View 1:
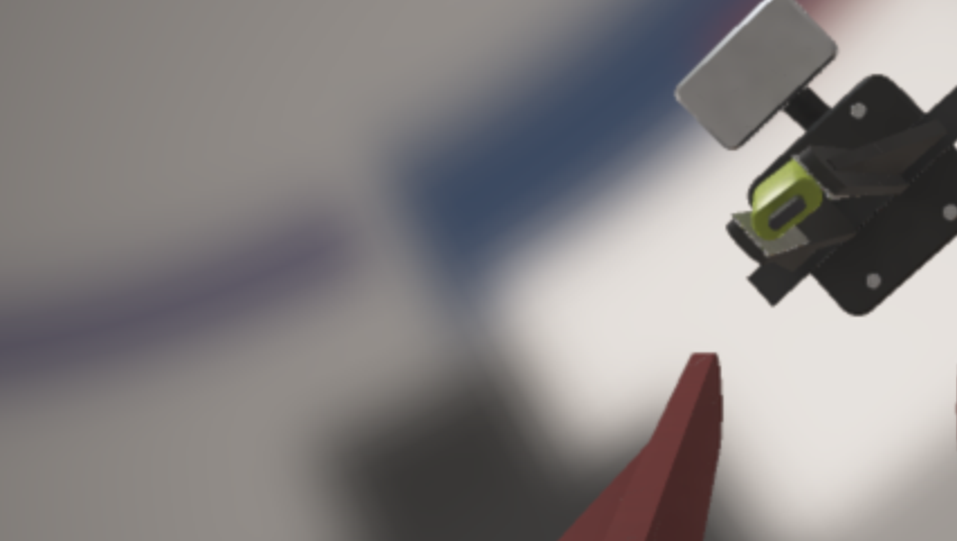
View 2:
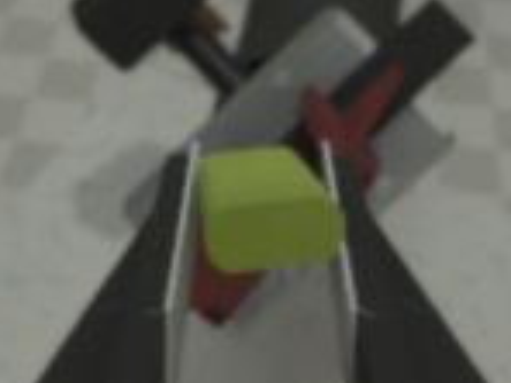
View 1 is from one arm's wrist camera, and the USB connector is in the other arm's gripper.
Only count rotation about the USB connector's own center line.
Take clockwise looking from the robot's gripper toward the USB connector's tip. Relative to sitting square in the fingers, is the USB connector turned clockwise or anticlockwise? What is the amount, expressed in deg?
6 degrees anticlockwise

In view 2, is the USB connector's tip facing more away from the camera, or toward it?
away
